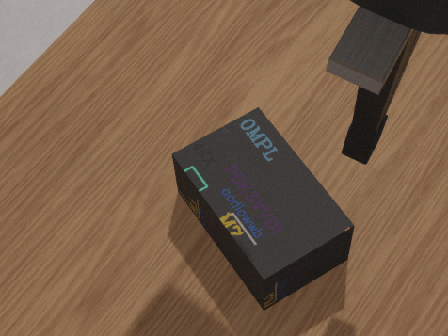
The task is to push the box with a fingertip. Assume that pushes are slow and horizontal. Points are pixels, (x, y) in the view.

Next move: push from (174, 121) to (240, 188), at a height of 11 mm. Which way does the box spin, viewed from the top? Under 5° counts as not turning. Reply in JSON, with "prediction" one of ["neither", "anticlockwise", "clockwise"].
{"prediction": "neither"}
